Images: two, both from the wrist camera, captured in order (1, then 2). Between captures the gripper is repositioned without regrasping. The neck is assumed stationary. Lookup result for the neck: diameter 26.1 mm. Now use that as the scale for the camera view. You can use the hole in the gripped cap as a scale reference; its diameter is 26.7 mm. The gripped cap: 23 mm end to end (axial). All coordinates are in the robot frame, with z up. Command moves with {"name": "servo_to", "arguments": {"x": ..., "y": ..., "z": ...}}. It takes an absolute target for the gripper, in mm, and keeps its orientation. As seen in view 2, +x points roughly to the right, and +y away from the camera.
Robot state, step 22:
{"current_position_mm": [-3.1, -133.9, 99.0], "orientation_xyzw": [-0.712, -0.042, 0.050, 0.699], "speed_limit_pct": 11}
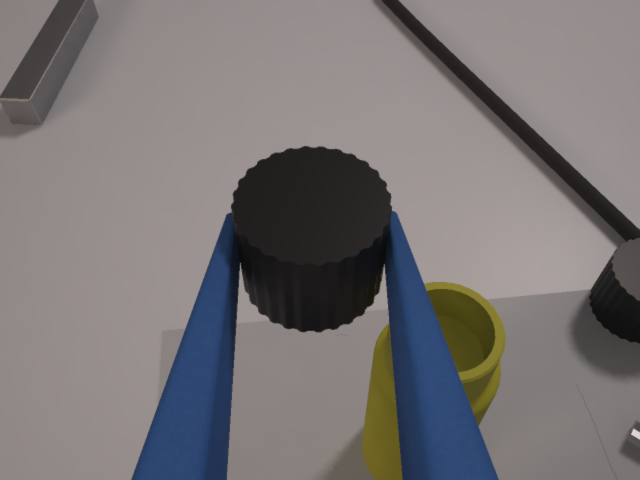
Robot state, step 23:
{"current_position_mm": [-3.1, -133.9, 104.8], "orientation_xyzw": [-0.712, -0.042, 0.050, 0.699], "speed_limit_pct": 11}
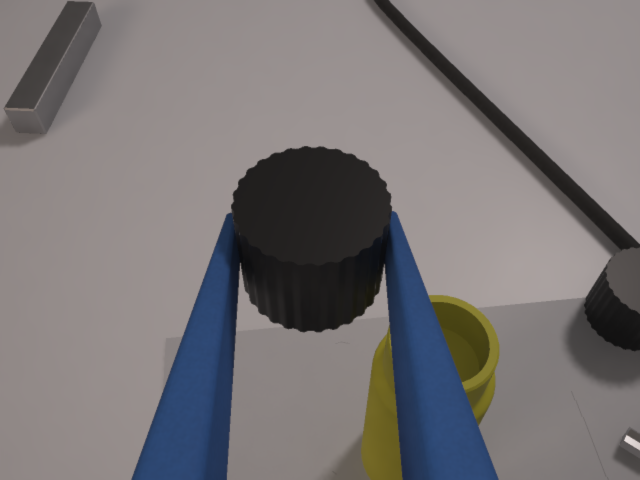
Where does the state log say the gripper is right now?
[-3.1, -133.9, 104.8]
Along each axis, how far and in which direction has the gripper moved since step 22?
[0.0, 0.0, 5.8]
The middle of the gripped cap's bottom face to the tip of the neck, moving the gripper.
{"name": "servo_to", "arguments": {"x": 27.9, "y": -139.2, "z": 89.0}}
